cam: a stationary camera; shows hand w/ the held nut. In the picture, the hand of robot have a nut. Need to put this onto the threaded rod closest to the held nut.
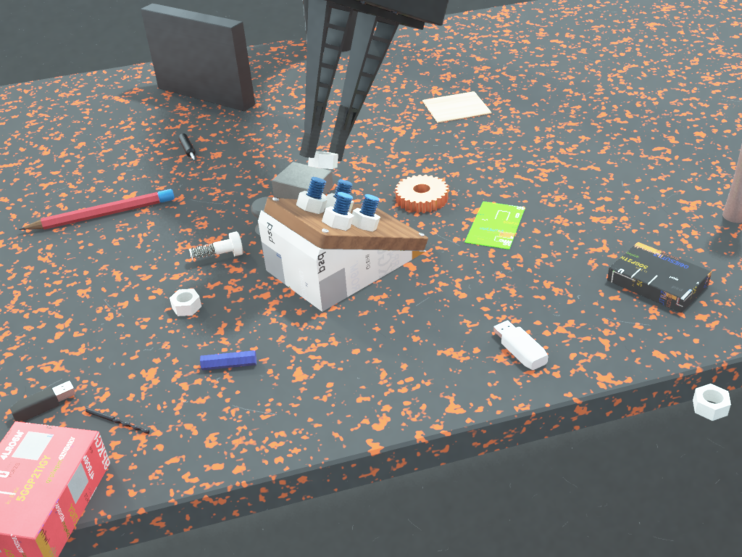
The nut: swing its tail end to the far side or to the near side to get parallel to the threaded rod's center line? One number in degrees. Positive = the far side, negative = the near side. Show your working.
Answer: If it were straight, the nut would be seen about 78° from end-on
It's seen about 83° from end-on
Its tail end leans 83 - 78 = 5° to the far side, so its leading end points to the near side
=> -5
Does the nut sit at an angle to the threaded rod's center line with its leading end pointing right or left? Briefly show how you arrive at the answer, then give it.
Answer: Leading end at (322, 166)
10 mm back along its center line: (323, 153)
If it were straight, that would be at (326, 154)
The difference has a component of 3.0 px left
At about 1.35 px/mm, that's 3.0 / 1.35 = 2.2 mm
Its tail end leans asin(2.2 / 10) = 13° that way, so its leading end points right
=> Right
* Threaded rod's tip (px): (318, 179)
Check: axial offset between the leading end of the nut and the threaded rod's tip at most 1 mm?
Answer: No
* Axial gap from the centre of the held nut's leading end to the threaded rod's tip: 9.9 mm
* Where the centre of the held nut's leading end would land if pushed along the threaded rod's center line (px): (318, 179)
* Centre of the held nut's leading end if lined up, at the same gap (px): (322, 166)
